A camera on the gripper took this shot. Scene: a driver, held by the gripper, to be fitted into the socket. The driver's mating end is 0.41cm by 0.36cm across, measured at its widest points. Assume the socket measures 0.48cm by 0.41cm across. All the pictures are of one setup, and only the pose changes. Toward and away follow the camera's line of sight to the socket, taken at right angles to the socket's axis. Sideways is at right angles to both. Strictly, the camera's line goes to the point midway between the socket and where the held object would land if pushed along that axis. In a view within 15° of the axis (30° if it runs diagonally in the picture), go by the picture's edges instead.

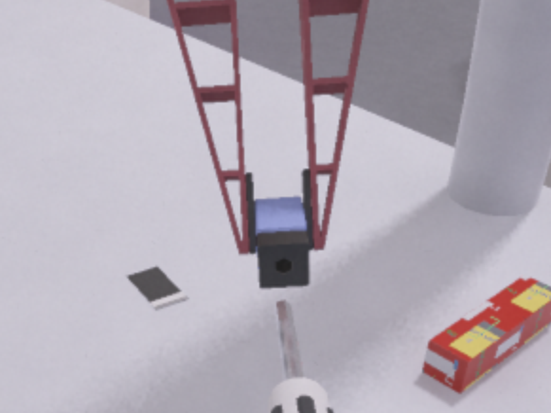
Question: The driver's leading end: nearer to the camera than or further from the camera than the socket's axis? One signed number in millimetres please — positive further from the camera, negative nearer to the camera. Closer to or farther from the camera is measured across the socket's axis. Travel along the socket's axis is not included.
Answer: -3
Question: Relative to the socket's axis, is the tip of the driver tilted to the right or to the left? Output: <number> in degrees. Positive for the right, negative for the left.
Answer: -1.3
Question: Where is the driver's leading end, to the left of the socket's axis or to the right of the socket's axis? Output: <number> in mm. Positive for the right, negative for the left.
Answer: -1

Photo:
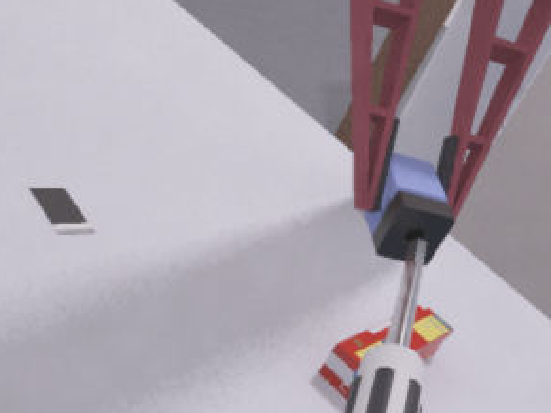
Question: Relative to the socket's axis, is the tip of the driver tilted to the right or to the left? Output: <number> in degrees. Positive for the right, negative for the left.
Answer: 14.8
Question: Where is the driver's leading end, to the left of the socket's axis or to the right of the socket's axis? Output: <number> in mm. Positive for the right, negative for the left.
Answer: 0

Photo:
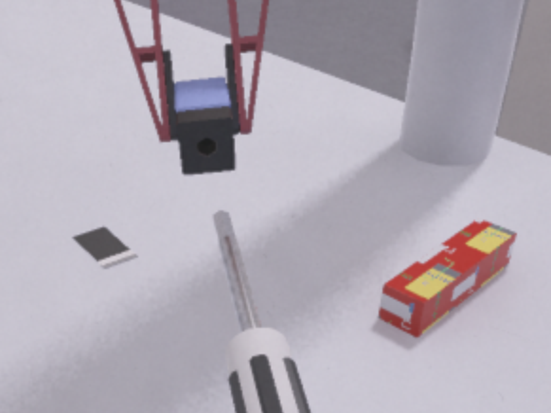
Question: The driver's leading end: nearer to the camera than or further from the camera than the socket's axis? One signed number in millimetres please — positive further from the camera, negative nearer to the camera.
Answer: 4
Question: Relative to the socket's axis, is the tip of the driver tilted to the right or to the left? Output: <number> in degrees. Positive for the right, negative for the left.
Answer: -4.5
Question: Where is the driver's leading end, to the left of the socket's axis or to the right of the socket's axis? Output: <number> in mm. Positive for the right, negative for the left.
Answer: 1

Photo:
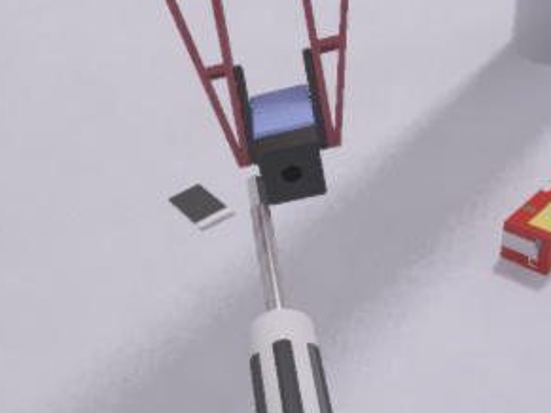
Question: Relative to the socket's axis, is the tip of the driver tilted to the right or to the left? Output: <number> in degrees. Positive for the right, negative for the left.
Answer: -2.5
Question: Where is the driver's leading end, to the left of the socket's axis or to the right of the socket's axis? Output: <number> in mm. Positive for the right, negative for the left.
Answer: -8

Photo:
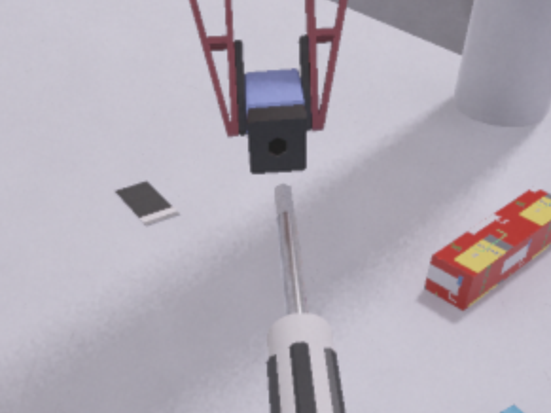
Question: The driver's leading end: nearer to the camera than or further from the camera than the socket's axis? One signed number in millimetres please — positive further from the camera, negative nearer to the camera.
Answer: 0
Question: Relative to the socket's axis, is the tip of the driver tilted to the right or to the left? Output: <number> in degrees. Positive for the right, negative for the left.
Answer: 0.0
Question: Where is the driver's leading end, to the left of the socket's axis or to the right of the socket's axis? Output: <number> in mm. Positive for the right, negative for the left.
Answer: 0

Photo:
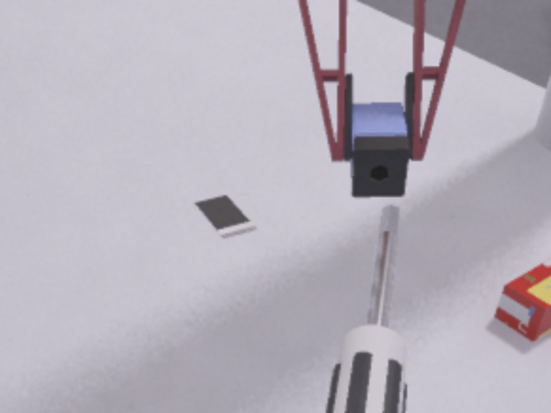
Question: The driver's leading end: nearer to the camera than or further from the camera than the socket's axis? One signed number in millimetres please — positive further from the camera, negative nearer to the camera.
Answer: -9
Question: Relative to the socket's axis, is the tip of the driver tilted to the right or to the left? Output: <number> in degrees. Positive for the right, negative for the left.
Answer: 7.5
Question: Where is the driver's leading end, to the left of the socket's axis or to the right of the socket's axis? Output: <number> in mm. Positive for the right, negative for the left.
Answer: 2
